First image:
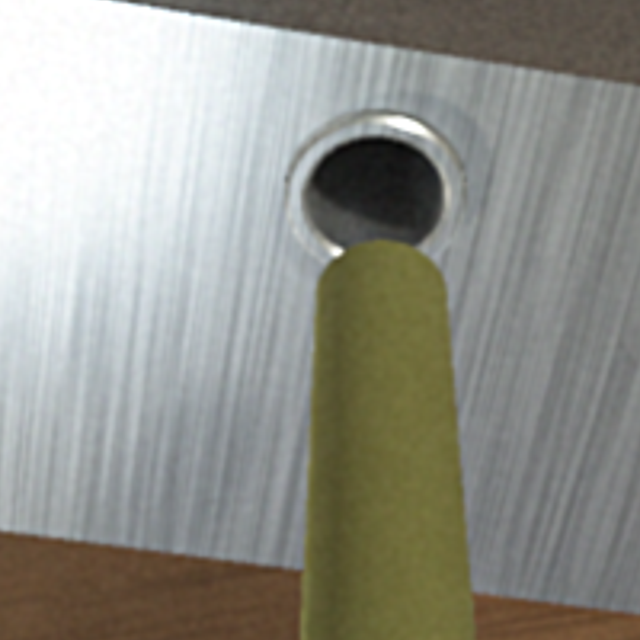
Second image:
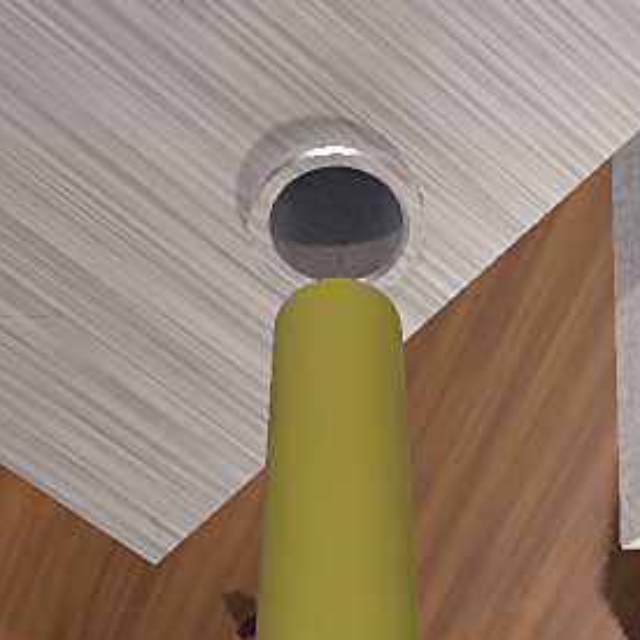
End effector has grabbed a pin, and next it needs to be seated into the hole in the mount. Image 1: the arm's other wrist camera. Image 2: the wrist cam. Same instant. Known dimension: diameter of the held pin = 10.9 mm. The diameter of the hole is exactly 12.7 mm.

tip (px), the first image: (381,297)
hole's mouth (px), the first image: (376,201)
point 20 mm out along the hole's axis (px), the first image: (377,321)
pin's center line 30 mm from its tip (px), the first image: (386,537)
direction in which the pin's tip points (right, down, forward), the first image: [0.00, -0.50, 0.87]
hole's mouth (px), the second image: (336,228)
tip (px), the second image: (337,332)
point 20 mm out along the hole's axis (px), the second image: (336,347)
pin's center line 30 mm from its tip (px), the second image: (337,570)
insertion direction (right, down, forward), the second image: [0.00, -0.50, 0.87]
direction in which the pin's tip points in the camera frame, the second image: [0.00, -0.50, 0.87]
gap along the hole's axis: 16.9 mm
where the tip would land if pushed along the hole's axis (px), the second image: (337,232)
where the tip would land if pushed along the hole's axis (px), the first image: (379,197)
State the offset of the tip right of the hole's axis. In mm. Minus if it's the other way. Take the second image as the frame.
0.2
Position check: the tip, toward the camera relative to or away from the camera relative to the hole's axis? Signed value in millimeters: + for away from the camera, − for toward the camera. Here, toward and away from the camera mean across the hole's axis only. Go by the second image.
0.5
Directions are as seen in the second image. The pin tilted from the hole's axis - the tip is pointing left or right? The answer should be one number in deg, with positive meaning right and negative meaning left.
0
